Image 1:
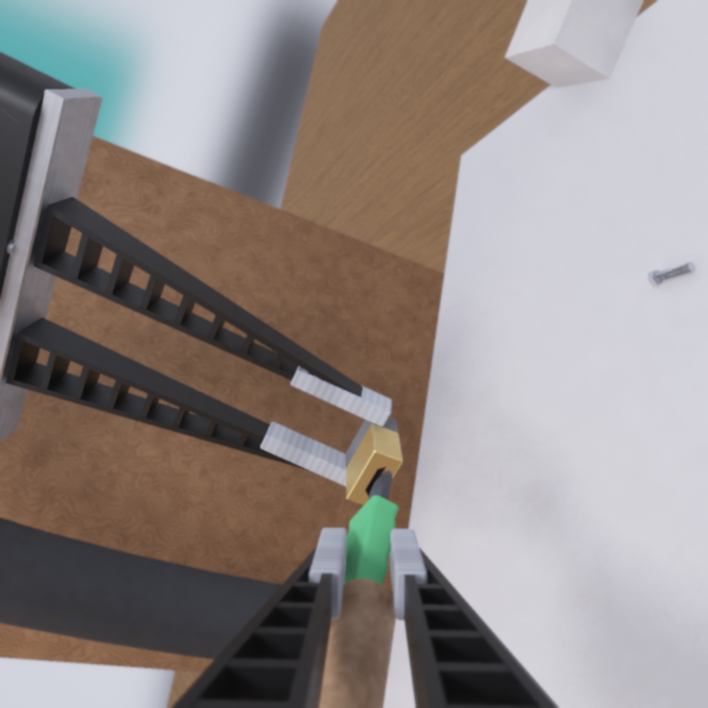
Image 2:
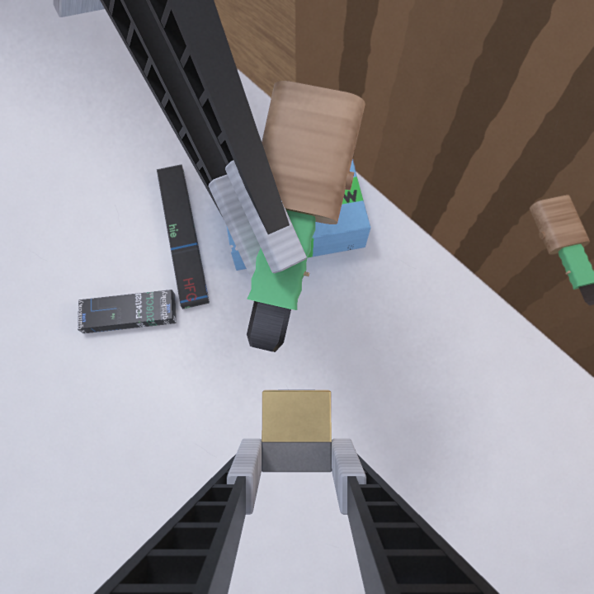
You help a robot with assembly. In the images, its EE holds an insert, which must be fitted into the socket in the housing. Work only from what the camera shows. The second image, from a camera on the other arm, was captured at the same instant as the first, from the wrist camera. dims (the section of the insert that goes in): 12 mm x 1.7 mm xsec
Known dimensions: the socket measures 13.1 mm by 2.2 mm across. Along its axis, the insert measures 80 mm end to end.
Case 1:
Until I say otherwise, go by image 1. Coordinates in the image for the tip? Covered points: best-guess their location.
[381, 477]
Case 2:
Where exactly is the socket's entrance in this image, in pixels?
[374, 480]
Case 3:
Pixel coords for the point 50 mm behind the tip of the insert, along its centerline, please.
[347, 639]
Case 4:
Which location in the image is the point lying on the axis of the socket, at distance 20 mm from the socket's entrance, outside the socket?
[378, 525]
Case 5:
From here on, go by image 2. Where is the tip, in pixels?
[262, 349]
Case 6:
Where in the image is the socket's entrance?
[296, 390]
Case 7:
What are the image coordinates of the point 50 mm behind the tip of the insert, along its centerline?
[298, 191]
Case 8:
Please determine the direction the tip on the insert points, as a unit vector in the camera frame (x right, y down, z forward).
[-0.22, 0.98, 0.00]
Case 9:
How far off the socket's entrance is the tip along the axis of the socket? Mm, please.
12.5 mm
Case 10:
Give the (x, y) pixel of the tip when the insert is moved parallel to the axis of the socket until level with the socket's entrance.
[261, 390]
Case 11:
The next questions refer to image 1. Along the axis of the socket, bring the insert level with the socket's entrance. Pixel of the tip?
[378, 451]
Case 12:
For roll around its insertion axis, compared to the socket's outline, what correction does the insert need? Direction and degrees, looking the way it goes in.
Counterclockwise 4°
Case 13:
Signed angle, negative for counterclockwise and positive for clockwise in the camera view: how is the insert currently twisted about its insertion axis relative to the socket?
4°
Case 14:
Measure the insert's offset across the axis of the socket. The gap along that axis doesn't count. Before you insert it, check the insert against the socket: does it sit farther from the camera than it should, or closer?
Closer
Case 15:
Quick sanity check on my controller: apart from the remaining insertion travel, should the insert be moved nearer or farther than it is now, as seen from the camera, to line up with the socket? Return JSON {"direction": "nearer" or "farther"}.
{"direction": "farther"}
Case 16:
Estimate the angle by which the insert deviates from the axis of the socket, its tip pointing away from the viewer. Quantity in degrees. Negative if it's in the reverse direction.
-7
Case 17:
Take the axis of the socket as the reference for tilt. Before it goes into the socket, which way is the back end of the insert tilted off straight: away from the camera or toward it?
The back end is tilted 7° away from the camera.
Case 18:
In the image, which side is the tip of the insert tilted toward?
Right
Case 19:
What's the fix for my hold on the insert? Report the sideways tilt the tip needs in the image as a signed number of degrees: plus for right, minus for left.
-13°
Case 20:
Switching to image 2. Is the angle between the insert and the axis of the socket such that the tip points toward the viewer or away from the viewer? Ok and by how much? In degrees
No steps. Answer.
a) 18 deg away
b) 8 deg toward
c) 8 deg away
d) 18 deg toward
c
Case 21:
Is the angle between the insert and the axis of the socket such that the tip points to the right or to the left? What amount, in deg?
Left, 12 deg
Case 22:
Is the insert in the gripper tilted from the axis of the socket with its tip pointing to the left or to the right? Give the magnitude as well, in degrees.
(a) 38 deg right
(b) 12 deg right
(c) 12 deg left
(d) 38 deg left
c
